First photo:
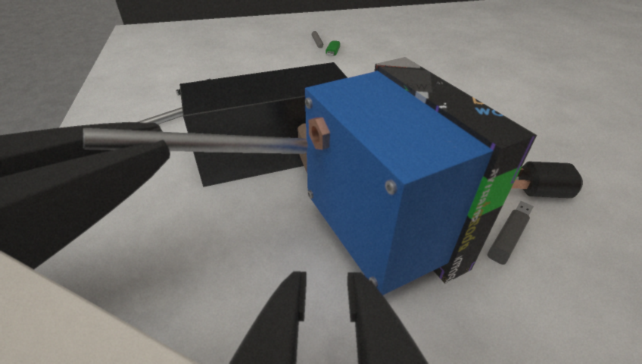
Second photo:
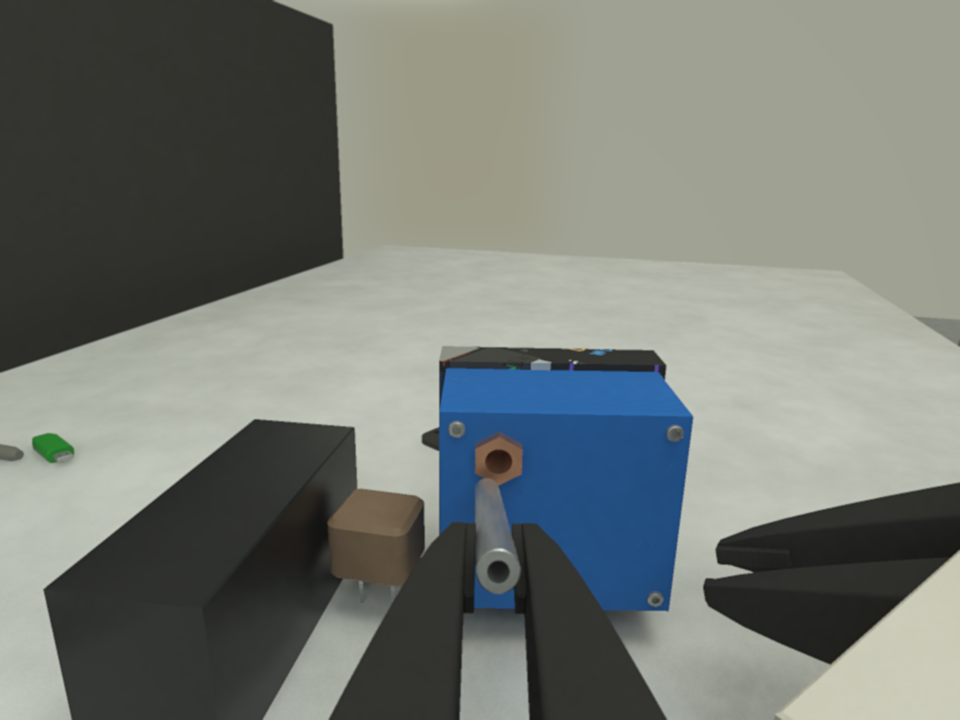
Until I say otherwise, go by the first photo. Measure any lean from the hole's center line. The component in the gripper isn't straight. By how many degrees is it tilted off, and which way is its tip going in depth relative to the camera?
13°, tip away from the camera
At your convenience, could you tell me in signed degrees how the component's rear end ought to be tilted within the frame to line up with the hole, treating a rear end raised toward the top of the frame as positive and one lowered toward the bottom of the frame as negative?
-16°
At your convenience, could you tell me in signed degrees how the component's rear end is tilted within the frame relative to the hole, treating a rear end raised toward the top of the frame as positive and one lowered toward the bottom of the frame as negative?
+16°
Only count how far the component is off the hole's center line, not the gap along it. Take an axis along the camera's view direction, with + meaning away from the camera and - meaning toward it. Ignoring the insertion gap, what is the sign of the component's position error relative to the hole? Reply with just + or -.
+
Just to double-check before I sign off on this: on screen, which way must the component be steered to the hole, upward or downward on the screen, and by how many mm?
Upward, 3.8 mm
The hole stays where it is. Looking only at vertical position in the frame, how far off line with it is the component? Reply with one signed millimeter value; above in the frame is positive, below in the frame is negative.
-3.8 mm
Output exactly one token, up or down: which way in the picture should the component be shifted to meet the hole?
up
